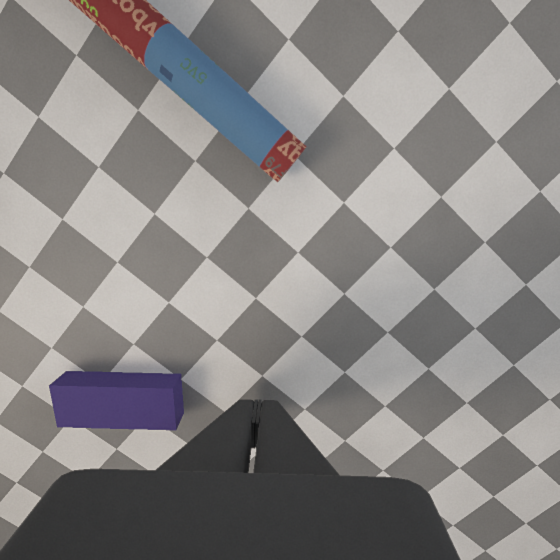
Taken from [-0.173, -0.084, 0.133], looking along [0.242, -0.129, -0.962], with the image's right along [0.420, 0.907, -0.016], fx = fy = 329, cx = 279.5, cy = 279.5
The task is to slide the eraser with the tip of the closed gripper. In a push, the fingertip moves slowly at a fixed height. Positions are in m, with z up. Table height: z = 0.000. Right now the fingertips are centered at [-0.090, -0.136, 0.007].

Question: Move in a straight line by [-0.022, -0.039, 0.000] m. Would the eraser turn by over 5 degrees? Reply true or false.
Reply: false

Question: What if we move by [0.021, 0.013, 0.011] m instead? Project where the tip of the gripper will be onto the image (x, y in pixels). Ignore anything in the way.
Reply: [304, 456]

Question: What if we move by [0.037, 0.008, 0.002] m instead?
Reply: [307, 469]

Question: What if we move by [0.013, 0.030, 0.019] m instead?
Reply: [338, 441]
